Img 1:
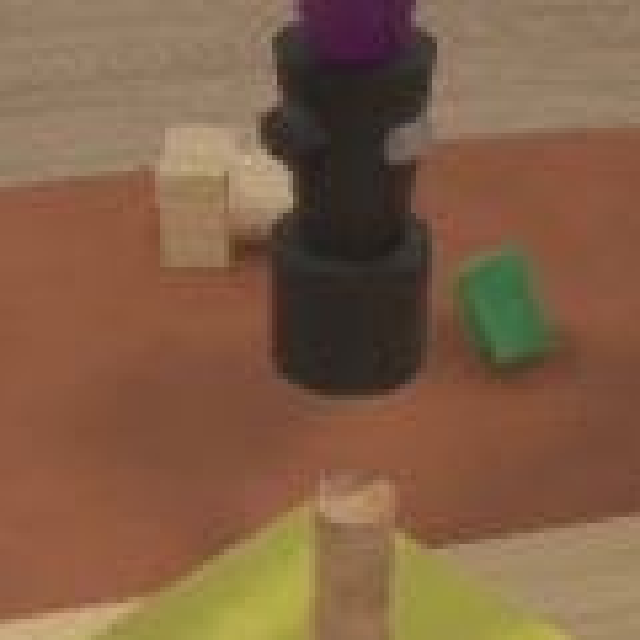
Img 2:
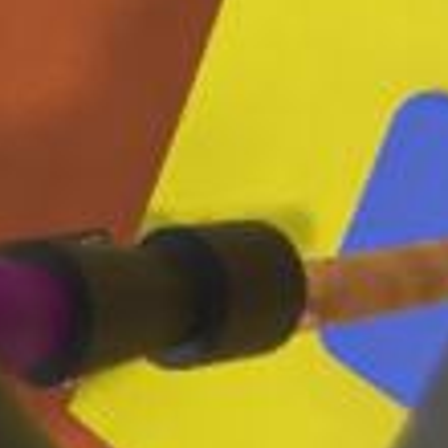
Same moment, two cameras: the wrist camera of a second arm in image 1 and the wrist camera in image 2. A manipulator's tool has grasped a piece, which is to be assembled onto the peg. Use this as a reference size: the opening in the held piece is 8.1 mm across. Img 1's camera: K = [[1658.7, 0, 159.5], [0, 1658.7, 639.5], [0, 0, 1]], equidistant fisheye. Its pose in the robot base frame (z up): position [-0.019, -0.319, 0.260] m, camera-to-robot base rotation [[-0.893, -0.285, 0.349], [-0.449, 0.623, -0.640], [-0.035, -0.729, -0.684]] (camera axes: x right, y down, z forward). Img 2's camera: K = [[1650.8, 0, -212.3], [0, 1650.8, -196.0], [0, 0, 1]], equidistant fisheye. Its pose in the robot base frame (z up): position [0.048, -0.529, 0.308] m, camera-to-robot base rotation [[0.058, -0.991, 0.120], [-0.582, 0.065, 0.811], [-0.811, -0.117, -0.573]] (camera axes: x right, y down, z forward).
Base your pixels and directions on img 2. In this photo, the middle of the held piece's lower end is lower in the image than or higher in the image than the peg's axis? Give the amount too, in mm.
higher, 1.6 mm
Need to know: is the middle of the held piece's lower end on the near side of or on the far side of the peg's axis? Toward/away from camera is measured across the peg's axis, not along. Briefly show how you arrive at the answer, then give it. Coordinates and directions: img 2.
Img 2: leading end at [253, 288], peg at [291, 298]
Img 1: leading end at [348, 356], peg at [356, 492]
Let g be the gap along the axis, d the offset away from img 2's camera, and s the offset downward in img 2
s ≈ -1.6 mm
In img 2 it looks 3.5 mm out along the axis: 0.61 g + 0.8 d + 0.01 s = 3.5
In img 1 it looks 11.6 mm out along the axis: 0.79 g - 0.61 d - 0.05 s = 11.6
Solving: g = 11.3 mm, d = -4.2 mm
=> near side
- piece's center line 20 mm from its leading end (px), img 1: [353, 147]
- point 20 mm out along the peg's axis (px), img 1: [365, 297]
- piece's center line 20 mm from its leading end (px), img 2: [111, 305]
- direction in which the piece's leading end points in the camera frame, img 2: [0.81, 0.13, 0.58]
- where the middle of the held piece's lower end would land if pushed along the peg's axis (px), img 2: [322, 277]
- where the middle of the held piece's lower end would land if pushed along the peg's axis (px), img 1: [343, 461]
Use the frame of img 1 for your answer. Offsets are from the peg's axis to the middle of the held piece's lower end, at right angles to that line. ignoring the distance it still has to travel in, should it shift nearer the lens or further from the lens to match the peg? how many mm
nearer the lens, 4.3 mm
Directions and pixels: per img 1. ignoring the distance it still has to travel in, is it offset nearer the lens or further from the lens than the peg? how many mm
further from the lens, 4.3 mm
